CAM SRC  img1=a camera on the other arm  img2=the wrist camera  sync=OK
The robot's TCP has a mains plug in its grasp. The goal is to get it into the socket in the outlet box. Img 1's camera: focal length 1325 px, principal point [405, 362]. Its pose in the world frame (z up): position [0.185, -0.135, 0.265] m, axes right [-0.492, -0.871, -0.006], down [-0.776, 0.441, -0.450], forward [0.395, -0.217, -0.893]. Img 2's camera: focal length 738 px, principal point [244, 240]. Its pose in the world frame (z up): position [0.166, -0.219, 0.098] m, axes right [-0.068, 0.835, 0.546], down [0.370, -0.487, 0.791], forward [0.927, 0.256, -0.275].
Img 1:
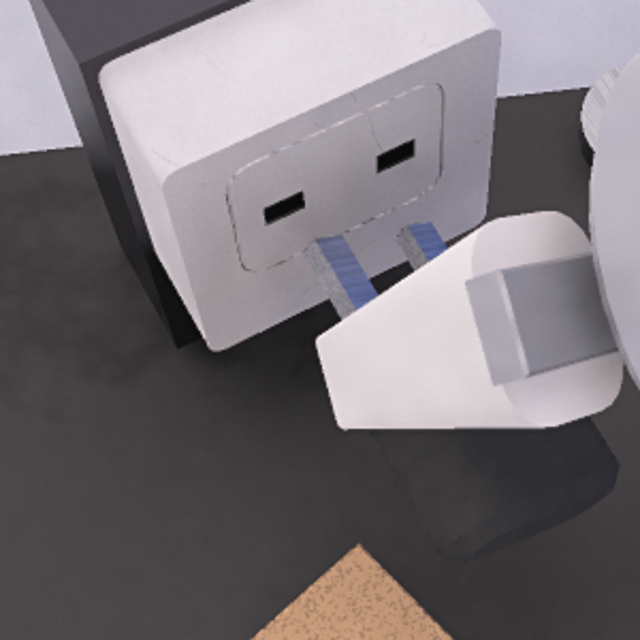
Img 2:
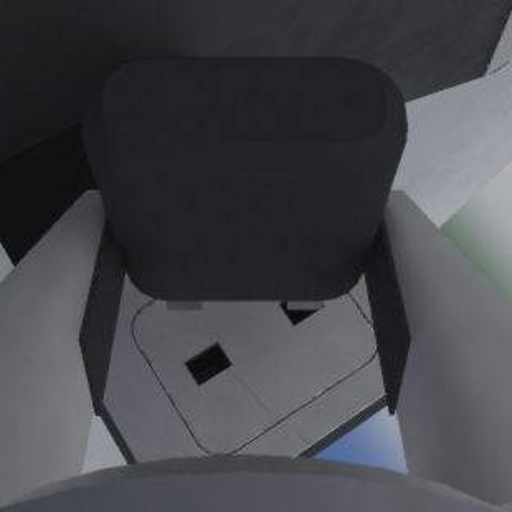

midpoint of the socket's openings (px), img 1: [340, 181]
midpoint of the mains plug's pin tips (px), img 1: [368, 234]
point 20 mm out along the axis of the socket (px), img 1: [396, 267]
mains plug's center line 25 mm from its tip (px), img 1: [439, 352]
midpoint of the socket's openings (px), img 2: [256, 333]
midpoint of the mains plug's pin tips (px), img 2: [244, 301]
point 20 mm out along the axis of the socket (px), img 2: [265, 304]
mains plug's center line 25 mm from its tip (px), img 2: [244, 237]
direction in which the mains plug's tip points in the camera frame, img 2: [0.00, 0.47, 0.88]
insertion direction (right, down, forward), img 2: [-0.07, 0.37, 0.93]
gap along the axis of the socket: 9.2 mm
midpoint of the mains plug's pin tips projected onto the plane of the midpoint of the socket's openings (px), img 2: [241, 314]
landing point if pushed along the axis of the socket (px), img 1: [343, 196]

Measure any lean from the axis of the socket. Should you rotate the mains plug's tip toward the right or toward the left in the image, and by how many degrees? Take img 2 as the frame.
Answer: Toward the left, 5°

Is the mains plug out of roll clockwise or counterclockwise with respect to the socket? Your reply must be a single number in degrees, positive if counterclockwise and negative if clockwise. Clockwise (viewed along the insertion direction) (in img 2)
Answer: -33

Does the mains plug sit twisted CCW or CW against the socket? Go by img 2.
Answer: It sits twisted 33° CW.

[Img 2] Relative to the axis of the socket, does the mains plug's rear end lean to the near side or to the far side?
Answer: far side

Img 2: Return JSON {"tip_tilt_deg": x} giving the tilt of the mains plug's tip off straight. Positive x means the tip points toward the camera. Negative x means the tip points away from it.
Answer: {"tip_tilt_deg": 5}

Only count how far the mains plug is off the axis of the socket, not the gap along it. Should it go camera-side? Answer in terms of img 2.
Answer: Yes.

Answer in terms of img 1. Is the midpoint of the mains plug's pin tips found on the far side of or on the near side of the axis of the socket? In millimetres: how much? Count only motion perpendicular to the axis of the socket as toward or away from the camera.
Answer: 4.6 mm to the far side

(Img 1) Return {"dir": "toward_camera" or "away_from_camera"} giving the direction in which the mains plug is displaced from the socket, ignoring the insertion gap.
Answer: {"dir": "away_from_camera"}

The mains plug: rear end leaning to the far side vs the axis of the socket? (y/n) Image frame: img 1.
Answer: yes

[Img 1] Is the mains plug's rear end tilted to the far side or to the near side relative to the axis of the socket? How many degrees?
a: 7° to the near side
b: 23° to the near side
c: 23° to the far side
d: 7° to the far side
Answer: d
